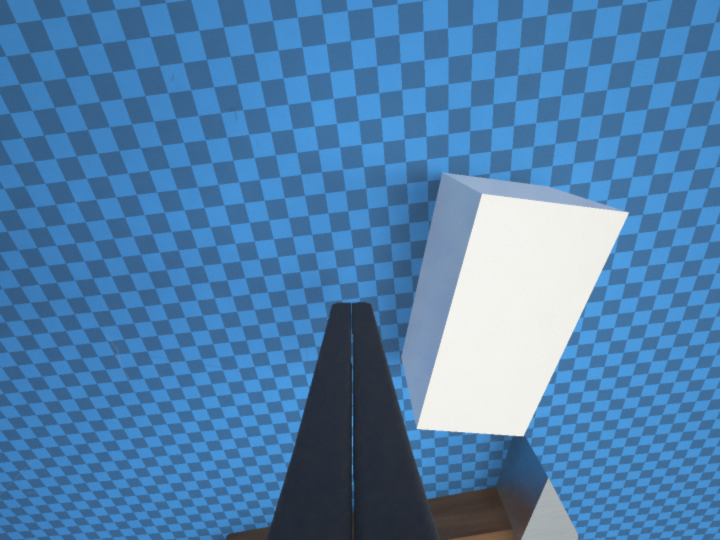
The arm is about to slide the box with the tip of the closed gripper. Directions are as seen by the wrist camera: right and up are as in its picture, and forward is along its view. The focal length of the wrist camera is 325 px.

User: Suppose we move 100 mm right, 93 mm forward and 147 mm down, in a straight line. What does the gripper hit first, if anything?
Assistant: The box

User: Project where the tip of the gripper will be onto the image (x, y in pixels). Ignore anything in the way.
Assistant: (511, 519)

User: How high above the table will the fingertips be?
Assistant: 10 mm
